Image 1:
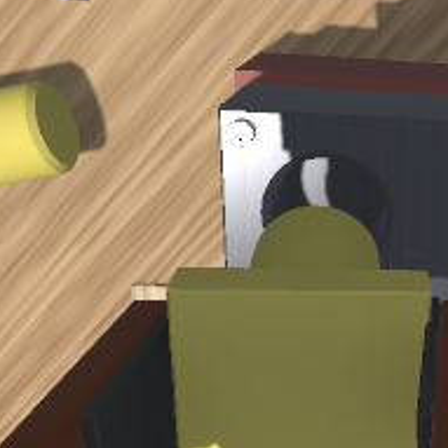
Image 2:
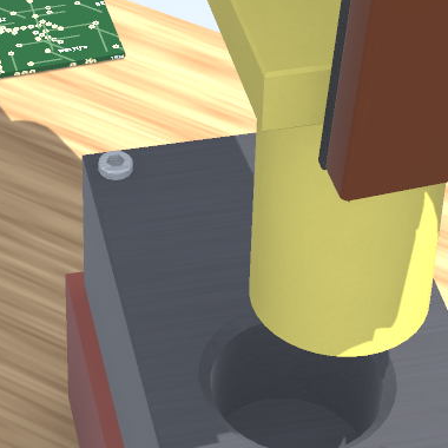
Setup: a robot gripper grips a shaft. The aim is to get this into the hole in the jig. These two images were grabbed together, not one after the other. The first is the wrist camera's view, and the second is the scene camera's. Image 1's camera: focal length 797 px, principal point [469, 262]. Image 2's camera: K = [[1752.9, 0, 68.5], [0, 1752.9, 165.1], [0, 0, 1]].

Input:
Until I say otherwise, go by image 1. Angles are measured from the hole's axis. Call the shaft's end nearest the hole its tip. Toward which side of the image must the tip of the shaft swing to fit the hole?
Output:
Right
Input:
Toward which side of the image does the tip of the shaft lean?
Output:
Left
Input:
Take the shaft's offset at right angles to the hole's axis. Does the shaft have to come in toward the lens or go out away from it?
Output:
in
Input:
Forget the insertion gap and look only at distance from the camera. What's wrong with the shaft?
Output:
Too far from the camera.
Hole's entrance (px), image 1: [327, 215]
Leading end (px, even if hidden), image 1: [317, 261]
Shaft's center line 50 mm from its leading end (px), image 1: [306, 365]
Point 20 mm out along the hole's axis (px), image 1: [319, 243]
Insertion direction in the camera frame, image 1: [-0.07, -0.37, 0.93]
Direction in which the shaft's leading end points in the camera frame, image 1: [-0.14, -0.37, 0.92]
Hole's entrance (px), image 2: [297, 376]
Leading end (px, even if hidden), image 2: [338, 301]
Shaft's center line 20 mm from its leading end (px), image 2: [346, 207]
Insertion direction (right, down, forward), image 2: [0.02, 0.73, 0.69]
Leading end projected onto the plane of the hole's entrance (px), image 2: [328, 374]
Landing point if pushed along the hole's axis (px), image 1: [325, 235]
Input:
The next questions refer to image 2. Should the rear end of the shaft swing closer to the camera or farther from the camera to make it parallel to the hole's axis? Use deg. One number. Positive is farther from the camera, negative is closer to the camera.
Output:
-4
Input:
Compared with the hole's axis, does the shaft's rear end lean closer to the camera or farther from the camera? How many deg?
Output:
Farther, 4°
